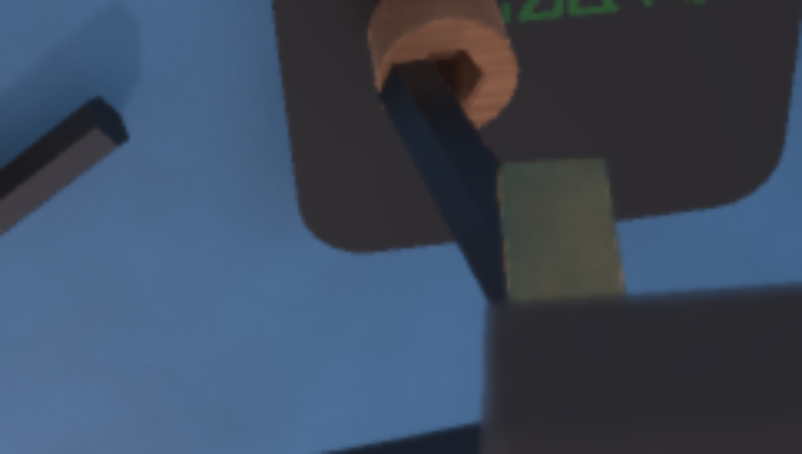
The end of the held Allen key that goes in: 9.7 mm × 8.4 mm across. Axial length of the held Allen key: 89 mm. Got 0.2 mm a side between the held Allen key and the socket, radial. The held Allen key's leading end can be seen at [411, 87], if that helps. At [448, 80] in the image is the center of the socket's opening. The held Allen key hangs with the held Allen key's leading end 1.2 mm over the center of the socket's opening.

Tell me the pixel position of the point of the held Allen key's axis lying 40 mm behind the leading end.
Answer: [489, 217]

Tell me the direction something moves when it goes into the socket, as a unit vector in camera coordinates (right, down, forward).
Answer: [-0.08, -0.57, 0.82]

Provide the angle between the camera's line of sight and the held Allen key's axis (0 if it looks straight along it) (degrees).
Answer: 25°

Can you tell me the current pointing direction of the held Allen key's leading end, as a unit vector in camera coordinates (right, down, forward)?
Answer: [-0.17, -0.36, 0.92]

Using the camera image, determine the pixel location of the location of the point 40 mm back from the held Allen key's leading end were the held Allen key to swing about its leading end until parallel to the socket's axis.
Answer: [455, 287]

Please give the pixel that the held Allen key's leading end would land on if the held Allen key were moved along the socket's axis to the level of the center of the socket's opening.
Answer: [410, 83]

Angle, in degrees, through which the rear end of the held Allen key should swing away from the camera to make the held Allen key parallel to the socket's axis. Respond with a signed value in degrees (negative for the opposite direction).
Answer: 12

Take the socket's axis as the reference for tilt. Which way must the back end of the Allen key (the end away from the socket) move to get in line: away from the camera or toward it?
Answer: Away from the camera

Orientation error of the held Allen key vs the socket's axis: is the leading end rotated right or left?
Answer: Left

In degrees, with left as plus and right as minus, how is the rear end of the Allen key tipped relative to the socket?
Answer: -8°
